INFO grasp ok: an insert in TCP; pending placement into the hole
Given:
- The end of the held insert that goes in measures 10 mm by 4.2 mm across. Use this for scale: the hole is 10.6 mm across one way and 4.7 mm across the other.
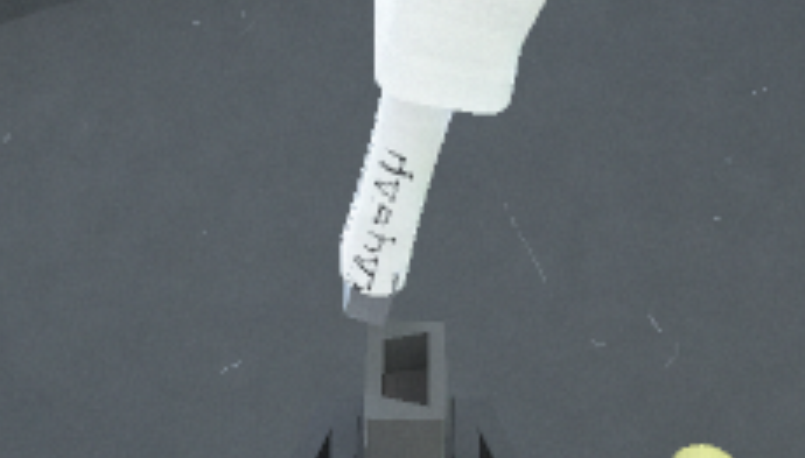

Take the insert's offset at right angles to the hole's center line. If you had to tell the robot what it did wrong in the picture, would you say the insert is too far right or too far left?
I'd say it's too far left.
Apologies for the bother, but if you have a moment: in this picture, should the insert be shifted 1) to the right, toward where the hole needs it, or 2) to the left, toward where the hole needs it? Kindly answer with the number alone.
1
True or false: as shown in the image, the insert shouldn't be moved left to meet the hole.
True
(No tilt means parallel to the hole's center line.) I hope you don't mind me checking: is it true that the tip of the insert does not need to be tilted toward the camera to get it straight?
No
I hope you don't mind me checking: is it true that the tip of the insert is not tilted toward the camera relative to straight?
Yes
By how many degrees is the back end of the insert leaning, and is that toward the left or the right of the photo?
11.9°, toward the right.
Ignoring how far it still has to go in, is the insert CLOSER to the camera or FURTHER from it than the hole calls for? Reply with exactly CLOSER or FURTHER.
FURTHER
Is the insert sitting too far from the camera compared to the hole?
Yes
